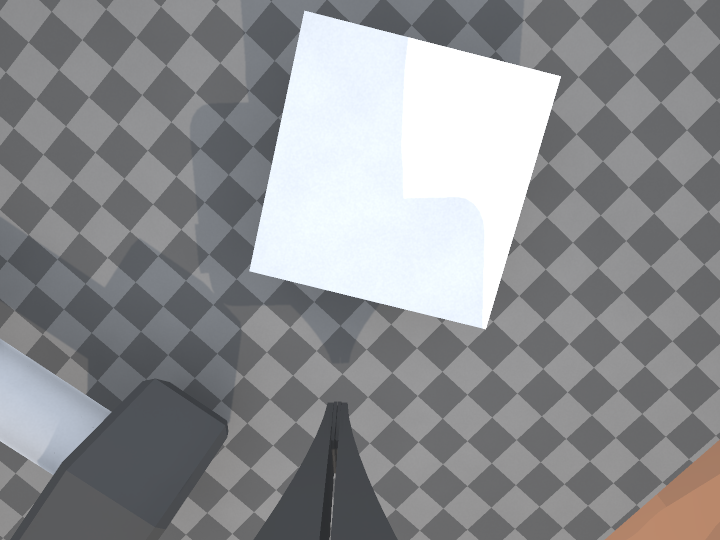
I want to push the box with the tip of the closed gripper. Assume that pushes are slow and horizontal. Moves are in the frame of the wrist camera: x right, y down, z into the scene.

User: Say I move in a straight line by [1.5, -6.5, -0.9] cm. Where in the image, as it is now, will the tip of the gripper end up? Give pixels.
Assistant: [382, 235]

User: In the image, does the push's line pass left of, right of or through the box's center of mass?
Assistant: Through it

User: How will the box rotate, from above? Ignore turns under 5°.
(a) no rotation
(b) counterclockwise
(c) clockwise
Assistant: a
